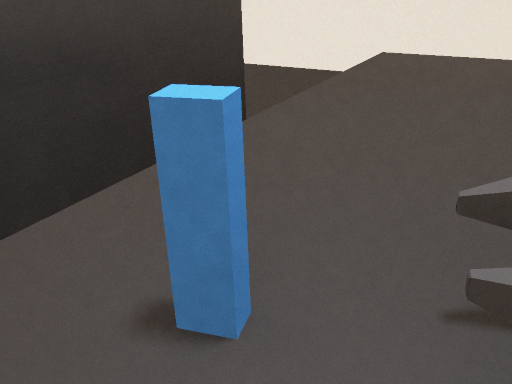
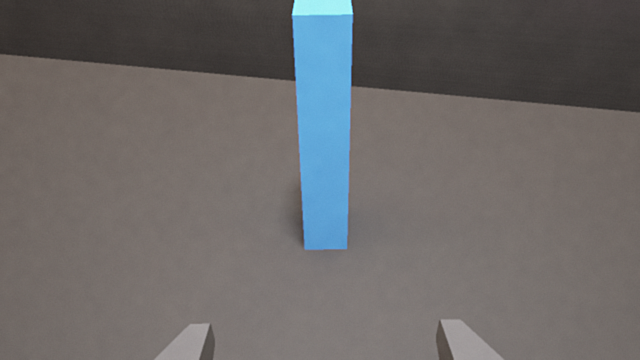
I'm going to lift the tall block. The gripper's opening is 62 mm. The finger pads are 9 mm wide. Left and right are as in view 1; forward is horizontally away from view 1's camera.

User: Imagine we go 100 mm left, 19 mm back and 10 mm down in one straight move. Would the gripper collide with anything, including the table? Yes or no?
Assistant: No
